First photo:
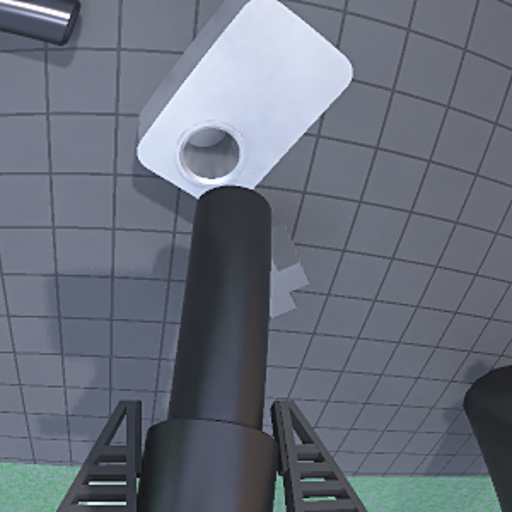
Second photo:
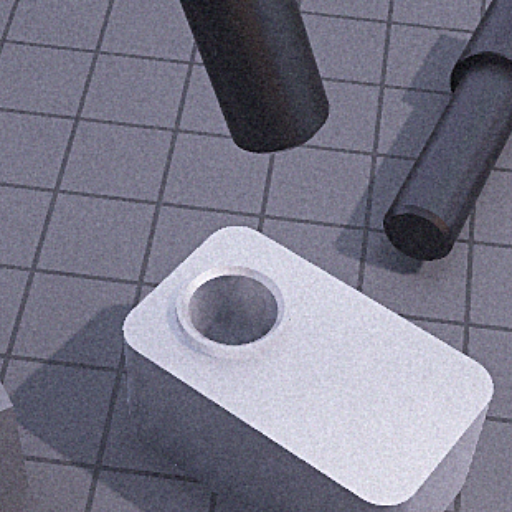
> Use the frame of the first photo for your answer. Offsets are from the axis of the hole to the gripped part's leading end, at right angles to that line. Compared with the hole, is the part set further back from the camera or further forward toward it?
Further forward
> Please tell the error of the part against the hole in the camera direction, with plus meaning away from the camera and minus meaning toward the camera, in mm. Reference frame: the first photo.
-8.8 mm
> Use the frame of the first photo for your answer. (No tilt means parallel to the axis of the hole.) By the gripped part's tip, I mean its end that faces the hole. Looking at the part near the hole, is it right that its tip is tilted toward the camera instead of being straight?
Yes
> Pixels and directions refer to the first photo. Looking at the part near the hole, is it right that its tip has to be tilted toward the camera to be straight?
No
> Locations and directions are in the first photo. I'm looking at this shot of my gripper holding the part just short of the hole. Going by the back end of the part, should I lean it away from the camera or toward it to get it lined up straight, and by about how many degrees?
Toward the camera, 17°
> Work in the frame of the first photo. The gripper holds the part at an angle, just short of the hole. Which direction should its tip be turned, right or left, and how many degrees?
Left, 14 degrees
